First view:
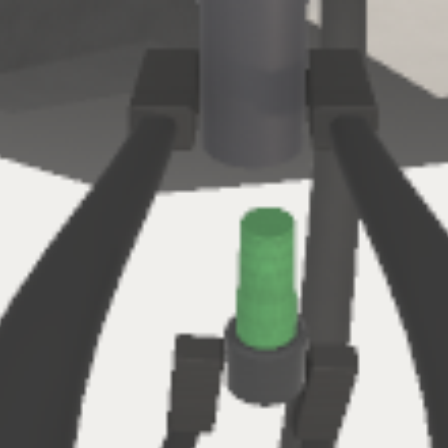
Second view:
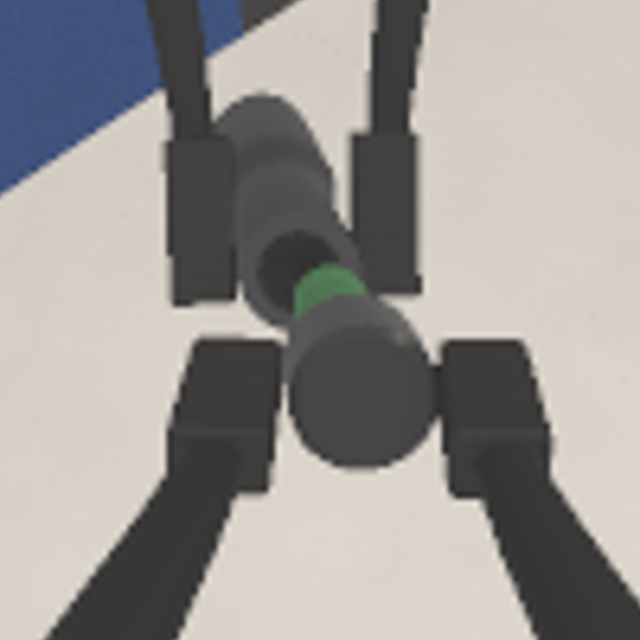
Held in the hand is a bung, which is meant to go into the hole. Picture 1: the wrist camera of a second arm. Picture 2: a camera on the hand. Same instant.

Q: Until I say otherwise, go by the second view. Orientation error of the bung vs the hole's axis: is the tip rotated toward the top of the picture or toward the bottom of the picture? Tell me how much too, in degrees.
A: 0°
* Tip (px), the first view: (267, 221)
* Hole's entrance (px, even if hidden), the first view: (252, 141)
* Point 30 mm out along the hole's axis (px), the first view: (251, 274)
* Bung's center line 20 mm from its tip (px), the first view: (266, 303)
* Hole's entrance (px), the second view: (299, 272)
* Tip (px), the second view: (329, 302)
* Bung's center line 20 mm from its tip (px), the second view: (344, 343)
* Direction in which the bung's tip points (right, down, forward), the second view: [-0.14, -0.20, 0.97]
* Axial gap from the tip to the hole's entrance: 17.5 mm
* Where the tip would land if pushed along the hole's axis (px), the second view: (319, 271)
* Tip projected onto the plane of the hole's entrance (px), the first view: (269, 141)
